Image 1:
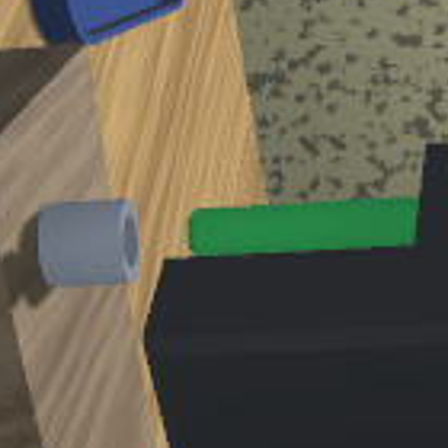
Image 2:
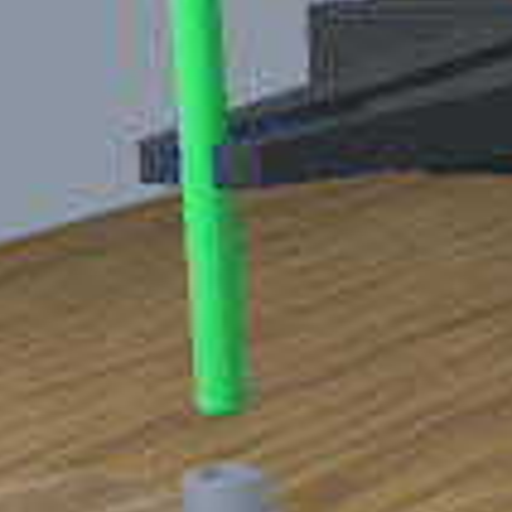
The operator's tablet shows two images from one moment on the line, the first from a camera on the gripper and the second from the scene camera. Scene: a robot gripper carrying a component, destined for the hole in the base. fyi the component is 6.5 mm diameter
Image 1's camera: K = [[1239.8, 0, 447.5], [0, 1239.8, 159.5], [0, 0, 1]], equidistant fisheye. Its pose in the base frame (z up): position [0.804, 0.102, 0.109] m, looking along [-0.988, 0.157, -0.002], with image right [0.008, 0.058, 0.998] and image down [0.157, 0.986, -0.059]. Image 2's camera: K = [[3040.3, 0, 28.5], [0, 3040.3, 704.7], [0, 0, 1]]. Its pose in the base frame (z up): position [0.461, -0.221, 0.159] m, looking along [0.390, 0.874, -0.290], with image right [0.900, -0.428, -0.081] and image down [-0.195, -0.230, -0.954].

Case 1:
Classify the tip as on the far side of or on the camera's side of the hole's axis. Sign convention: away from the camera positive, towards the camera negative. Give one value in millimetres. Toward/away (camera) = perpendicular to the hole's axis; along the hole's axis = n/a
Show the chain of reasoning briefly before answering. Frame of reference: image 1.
Image 1: tip at (190, 234), hole at (130, 241)
Image 2: tip at (221, 415), hole at (222, 473)
Let g be the gap along the axis, d the offset away from image 1's camera, and s the offset downward in image 1
s ≈ -0.5 mm
In image 1 it looks 7.8 mm out along the axis: 0.97 g + 0.26 d = 7.8
In image 2 it looks 0.4 mm across the axis (right is positive): -0.96 d - 0.28 s = 0.4
Solving: g = 8.1 mm, d = -0.3 mm
=> -0.3
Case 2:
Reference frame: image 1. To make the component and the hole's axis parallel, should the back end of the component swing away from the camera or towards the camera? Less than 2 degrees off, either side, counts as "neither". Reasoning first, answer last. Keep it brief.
If it were straight, the component would be seen about 78° from end-on
It's seen about 78° from end-on
Its back end leans 78 - 78 = 0°
=> neither
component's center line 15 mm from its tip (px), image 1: (305, 227)
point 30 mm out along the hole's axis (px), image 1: (360, 228)
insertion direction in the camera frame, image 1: [-1.00, 0.06, 0.00]
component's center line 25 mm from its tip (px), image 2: (209, 229)
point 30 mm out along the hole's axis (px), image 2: (207, 252)
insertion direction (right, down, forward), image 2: [0.08, 0.95, 0.29]
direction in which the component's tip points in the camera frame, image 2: [0.08, 0.95, 0.29]
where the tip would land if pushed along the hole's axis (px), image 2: (225, 474)
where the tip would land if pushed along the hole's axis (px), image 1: (129, 237)
